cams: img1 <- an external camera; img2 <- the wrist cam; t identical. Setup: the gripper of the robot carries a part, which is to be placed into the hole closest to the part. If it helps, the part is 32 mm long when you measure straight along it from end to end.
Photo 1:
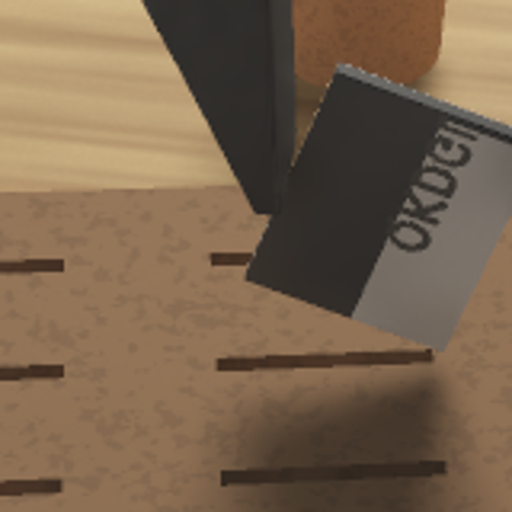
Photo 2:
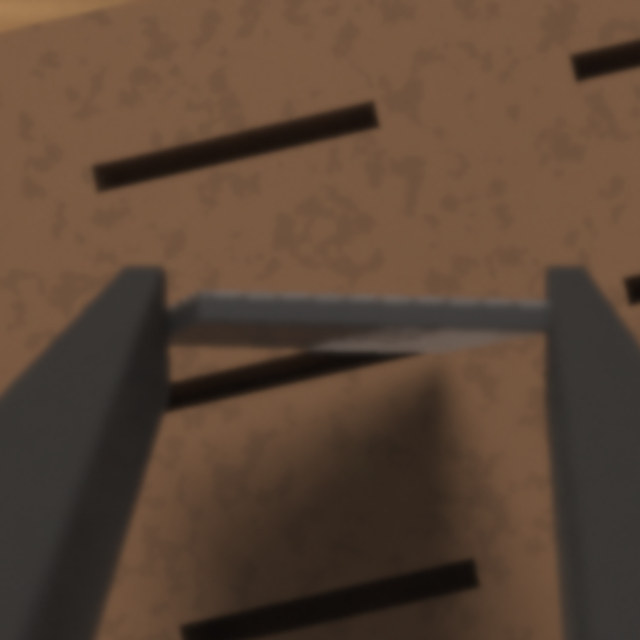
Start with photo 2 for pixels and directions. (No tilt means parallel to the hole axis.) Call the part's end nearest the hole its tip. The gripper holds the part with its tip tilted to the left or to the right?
The tip is tilted to the left.

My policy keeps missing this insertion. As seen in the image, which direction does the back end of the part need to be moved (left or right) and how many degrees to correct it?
Left, 18 degrees

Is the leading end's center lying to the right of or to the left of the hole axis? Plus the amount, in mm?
Right, 1.8 mm

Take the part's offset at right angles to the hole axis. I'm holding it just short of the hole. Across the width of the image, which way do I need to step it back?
To the left.

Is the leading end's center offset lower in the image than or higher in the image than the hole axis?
Higher

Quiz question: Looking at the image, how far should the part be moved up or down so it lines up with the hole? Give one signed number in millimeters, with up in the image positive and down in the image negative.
-2.4 mm

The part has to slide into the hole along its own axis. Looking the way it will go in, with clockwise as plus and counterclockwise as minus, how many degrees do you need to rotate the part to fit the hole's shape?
-13°

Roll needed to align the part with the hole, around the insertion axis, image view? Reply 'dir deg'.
ccw 13

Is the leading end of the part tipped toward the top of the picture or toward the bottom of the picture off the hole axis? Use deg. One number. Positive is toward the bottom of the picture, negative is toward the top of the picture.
-2

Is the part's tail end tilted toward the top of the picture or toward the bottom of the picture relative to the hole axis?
Down
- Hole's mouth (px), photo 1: (324, 360)
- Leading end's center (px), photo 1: (345, 311)
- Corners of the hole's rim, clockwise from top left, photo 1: (215, 358), (432, 349), (433, 363), (215, 372)
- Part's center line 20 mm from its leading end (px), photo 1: (404, 184)
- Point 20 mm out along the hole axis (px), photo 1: (329, 218)
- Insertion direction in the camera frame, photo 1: [-0.09, 0.87, 0.48]
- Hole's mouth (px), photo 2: (281, 371)
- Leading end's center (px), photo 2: (294, 336)
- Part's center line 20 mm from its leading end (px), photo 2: (343, 321)
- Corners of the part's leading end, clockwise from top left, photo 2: (144, 318), (441, 326), (440, 352), (143, 345)
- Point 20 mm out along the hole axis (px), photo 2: (242, 351)
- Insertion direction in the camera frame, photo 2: [0.06, 0.21, 0.98]
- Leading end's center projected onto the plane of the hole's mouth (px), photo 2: (303, 341)
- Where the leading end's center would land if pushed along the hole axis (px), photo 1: (343, 348)

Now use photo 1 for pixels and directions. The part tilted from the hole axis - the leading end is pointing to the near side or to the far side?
Far side

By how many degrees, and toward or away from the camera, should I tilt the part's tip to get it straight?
5 degrees, toward the camera.
